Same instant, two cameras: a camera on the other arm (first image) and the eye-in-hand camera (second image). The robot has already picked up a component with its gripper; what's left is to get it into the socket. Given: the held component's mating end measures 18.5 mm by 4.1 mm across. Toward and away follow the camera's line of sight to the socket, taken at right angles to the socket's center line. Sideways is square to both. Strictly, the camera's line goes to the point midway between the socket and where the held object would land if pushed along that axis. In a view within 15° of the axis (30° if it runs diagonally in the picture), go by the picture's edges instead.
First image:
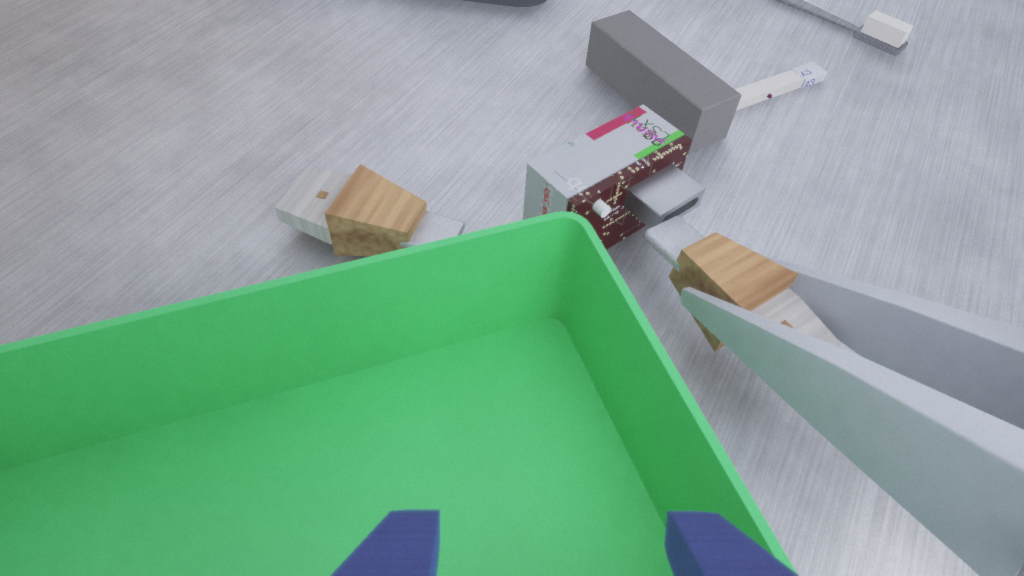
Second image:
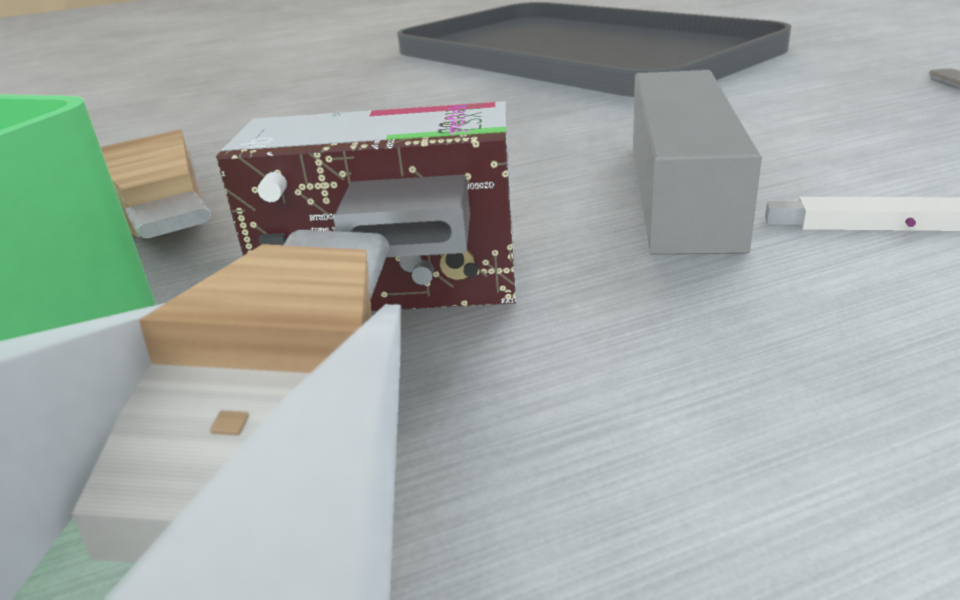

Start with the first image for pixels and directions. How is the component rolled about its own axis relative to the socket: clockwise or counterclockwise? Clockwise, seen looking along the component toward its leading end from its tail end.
clockwise

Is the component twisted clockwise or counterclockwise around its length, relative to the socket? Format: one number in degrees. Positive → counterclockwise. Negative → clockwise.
-5.7

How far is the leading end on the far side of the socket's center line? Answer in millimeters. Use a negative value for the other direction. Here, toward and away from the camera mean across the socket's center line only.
-7

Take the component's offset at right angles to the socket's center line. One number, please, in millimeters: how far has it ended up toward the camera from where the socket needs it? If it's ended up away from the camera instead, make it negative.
+7 mm

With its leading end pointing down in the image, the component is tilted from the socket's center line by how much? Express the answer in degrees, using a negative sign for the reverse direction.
-2.8

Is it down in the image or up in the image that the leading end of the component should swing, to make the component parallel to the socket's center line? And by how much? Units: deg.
2.8° down

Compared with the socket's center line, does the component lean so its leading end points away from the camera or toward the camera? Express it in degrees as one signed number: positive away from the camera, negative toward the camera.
0.5

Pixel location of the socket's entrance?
(680, 210)

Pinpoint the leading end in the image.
(661, 226)

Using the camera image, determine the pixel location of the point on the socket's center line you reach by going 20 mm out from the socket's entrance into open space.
(723, 244)

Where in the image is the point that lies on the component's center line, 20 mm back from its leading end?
(701, 263)

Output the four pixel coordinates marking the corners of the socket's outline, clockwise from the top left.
(663, 217), (699, 195), (696, 204), (661, 226)

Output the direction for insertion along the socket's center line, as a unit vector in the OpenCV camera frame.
[-0.61, -0.63, 0.47]

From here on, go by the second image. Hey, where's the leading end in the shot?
(339, 241)

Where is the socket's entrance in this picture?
(400, 233)

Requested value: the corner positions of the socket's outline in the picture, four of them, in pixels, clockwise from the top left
(348, 225), (449, 219), (452, 242), (352, 247)

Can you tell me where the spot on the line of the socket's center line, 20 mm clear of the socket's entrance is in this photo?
(385, 287)

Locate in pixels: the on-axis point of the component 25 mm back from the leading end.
(302, 316)

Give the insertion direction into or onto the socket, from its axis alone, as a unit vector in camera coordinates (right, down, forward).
[0.03, -0.51, 0.86]

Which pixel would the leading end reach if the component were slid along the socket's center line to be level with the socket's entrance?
(341, 238)

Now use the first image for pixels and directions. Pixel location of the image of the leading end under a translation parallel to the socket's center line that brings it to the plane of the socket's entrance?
(658, 224)
